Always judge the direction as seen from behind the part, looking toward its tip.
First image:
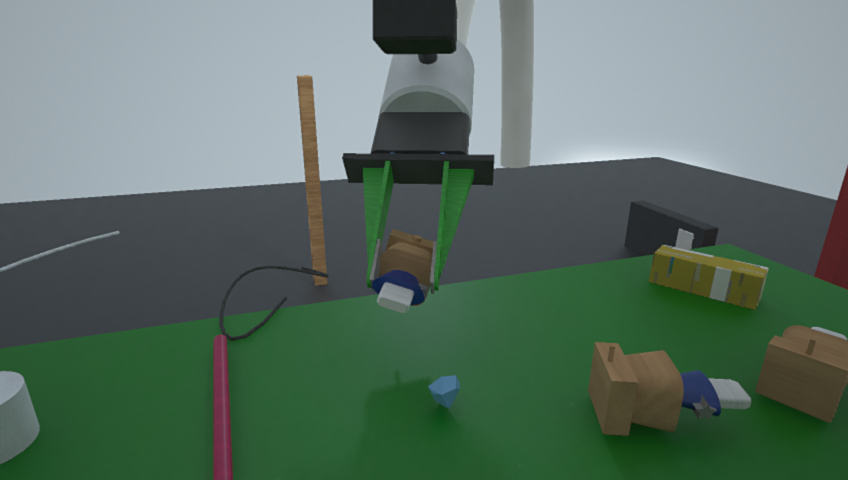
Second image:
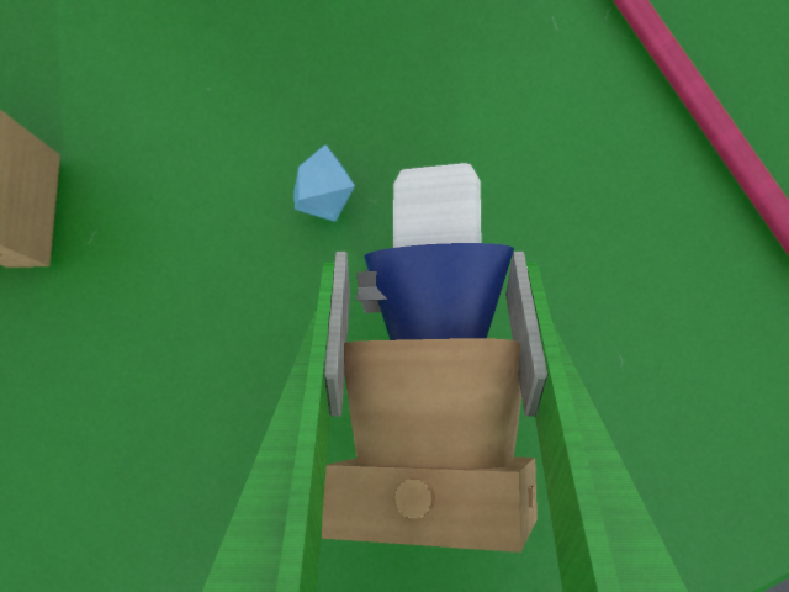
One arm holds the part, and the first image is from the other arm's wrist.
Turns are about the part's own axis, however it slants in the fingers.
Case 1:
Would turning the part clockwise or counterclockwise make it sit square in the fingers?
Clockwise

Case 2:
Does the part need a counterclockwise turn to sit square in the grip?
No
